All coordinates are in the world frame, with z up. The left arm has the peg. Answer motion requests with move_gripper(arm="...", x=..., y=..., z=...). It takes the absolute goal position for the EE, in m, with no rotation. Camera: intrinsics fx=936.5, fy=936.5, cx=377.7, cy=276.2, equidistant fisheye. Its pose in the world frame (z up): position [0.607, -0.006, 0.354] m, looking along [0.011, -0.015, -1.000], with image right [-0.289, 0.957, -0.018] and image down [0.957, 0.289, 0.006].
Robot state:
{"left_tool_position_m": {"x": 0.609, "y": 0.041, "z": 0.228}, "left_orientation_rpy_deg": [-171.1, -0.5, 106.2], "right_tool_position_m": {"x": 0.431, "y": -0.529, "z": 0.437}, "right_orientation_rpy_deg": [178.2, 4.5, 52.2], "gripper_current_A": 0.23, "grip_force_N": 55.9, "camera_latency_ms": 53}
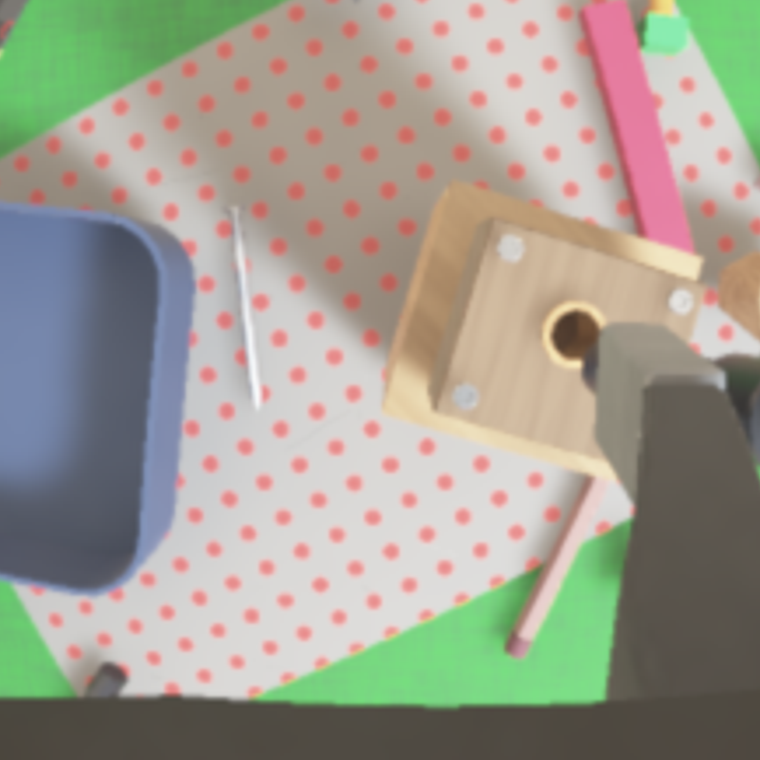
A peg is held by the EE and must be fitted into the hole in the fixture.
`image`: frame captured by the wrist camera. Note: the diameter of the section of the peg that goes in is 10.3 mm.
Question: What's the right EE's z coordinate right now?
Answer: 0.437 m

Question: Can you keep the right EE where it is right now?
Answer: move_gripper(arm="right", x=0.431, y=-0.529, z=0.437)

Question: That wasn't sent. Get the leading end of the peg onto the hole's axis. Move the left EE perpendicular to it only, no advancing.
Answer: move_gripper(arm="left", x=0.605, y=0.042, z=0.228)
